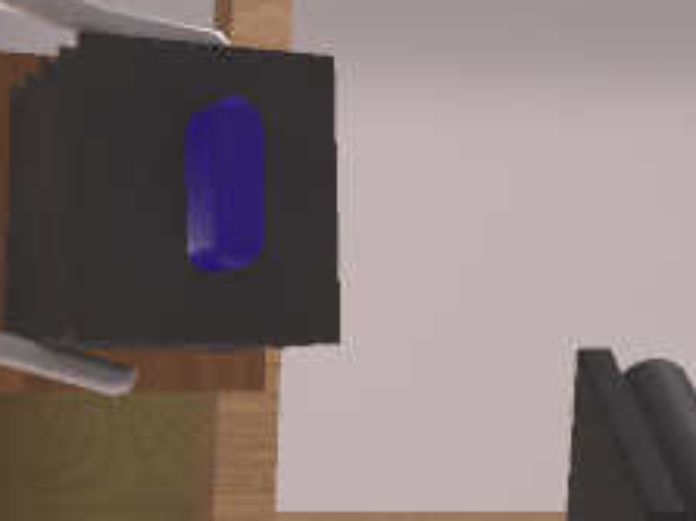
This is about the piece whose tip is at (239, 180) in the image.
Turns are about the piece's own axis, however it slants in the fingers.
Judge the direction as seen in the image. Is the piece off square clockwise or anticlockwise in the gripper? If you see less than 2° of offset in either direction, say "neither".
anticlockwise
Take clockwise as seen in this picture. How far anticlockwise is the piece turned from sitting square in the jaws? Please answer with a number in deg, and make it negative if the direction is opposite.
16.6
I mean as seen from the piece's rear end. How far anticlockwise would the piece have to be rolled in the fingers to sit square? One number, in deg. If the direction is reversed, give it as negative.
16.6
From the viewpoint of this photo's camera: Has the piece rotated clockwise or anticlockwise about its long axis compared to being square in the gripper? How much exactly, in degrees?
anticlockwise, 16.6°
